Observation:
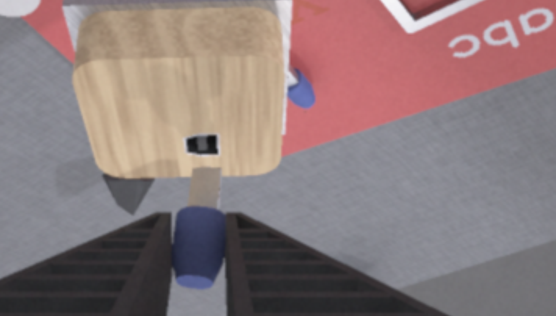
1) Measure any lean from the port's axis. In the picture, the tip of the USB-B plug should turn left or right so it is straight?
left
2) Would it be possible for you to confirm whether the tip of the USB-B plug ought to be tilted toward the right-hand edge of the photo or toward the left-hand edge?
It ought to be tilted toward the left-hand edge.
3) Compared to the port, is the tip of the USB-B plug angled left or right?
Right.
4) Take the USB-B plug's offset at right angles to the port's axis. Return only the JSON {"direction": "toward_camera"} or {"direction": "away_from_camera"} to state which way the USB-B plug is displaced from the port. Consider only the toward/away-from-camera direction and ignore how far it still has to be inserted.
{"direction": "away_from_camera"}
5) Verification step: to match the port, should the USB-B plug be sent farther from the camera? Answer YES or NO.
NO
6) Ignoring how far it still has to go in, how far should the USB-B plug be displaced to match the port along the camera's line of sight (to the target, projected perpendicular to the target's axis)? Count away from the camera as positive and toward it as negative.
-2 mm
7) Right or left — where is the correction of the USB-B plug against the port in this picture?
Left
